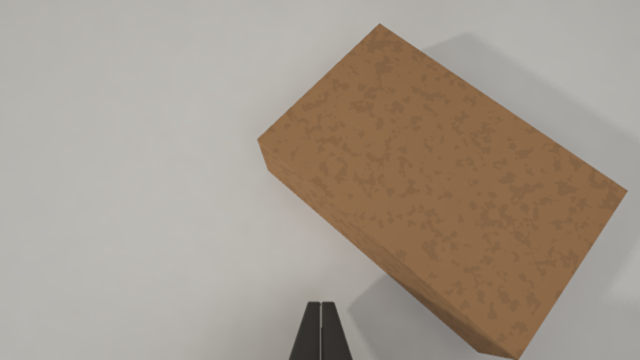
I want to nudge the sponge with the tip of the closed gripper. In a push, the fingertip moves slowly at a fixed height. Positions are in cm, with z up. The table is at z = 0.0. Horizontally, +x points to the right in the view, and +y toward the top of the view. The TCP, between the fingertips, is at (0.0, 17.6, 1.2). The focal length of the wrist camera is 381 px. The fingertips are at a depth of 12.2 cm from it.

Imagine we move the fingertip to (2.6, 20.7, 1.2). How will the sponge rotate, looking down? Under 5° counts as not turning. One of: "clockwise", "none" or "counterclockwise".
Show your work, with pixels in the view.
The push goes from (321, 311) to (393, 219).
In the view, it goes mostly up.
The center of mass is at (426, 179).
The push's line passes through the center of mass.
Pushing up, through the center of mass, slides it with almost no turn.
Answer: none

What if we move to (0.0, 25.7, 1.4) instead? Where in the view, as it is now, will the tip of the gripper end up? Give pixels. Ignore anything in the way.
(320, 92)
